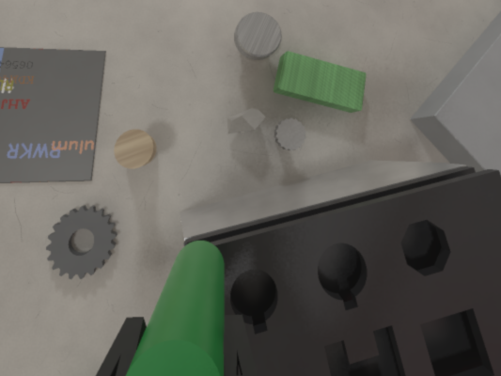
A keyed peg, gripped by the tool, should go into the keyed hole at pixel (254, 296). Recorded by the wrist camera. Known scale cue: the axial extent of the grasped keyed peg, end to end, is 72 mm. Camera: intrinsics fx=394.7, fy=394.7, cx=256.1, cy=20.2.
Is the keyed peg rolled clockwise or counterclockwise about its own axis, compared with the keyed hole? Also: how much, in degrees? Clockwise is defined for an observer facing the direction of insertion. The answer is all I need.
12 degrees clockwise
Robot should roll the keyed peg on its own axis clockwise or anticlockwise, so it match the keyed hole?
anticlockwise
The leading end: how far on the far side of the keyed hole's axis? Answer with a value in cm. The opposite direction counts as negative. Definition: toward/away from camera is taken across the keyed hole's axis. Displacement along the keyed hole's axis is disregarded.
-1.25
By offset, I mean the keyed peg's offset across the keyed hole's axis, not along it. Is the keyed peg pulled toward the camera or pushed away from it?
pulled
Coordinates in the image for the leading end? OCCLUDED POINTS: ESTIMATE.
(198, 268)
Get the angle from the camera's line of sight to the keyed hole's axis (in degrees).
18
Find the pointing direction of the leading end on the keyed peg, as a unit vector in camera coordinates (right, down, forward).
[-0.08, 0.30, 0.95]
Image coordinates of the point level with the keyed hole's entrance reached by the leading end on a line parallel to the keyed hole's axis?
(201, 258)
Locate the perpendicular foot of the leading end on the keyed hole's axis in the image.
(256, 310)
